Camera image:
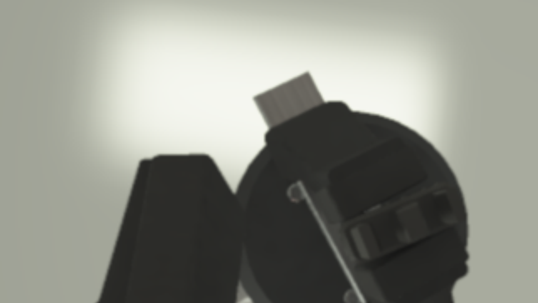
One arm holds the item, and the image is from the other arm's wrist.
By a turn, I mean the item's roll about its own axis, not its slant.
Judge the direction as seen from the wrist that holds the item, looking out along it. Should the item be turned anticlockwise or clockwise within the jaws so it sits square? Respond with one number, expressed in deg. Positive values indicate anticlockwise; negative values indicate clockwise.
-5.5

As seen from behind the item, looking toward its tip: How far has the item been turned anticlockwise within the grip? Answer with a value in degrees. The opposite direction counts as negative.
5.5
